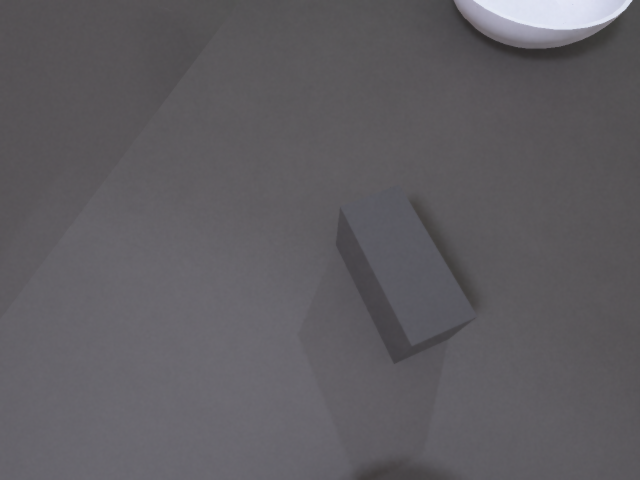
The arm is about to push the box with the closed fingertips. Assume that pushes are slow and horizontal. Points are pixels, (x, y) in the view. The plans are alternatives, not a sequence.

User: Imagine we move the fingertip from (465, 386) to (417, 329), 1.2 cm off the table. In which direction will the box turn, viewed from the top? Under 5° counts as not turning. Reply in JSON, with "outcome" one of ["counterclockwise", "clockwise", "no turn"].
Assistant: {"outcome": "no turn"}

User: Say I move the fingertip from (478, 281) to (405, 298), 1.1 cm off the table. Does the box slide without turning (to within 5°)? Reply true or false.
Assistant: false

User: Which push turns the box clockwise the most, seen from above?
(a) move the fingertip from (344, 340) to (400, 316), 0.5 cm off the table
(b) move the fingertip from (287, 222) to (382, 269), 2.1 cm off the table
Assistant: (b)

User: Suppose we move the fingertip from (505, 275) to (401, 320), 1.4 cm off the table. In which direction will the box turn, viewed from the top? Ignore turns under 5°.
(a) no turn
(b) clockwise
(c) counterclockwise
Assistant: b

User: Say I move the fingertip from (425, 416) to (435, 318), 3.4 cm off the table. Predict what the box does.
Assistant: It slides, and turns counterclockwise by about 10° (seen from above).

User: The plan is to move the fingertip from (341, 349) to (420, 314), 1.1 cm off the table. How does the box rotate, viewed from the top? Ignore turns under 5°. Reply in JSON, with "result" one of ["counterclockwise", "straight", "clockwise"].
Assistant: {"result": "counterclockwise"}
